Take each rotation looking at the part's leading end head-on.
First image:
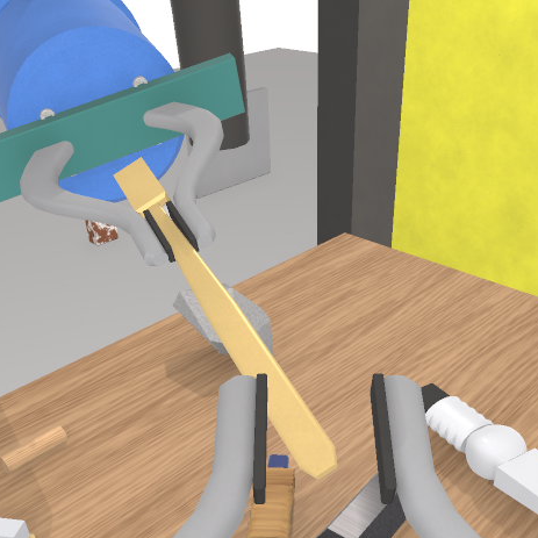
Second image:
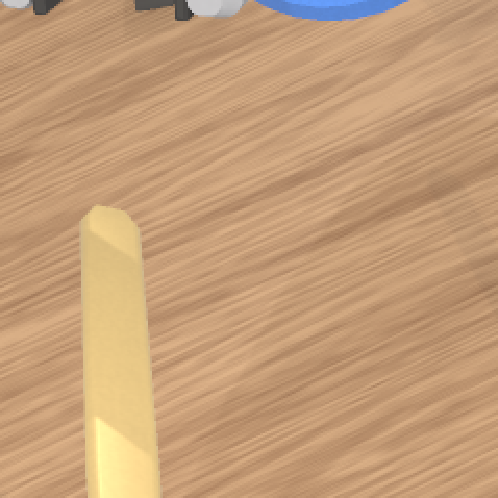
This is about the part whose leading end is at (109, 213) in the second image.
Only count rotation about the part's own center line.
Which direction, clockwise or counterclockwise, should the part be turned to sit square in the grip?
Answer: clockwise
